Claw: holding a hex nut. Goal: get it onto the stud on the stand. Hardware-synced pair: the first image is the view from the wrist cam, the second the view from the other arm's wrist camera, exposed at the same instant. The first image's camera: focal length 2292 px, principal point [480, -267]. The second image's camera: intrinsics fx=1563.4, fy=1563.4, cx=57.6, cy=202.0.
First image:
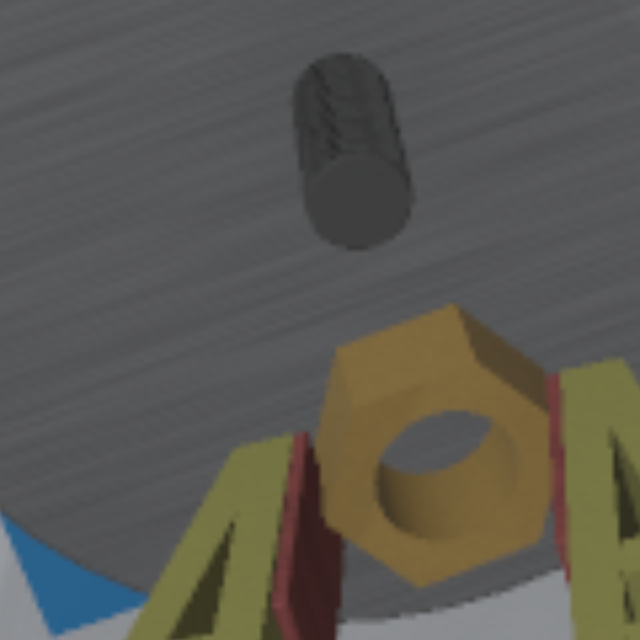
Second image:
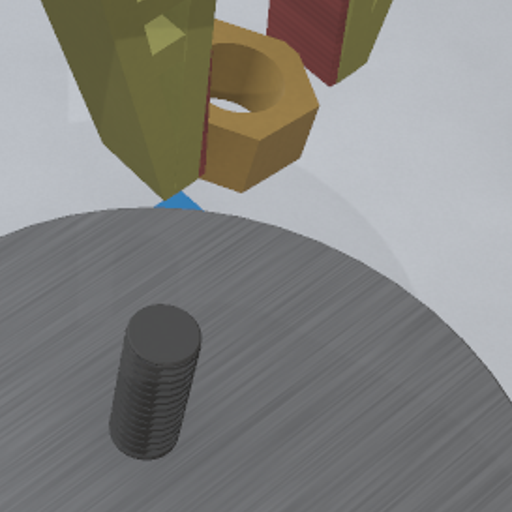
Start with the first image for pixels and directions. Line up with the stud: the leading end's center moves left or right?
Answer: left
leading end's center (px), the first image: [427, 411]
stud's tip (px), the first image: [359, 203]
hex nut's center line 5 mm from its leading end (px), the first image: [439, 448]
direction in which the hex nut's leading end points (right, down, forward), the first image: [-0.20, -0.27, 0.94]
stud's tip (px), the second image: [164, 333]
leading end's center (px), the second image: [219, 132]
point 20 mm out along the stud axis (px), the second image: [185, 232]
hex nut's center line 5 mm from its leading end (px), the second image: [229, 100]
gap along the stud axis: 35.8 mm
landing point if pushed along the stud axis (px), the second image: [176, 324]
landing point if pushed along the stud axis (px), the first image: [382, 195]
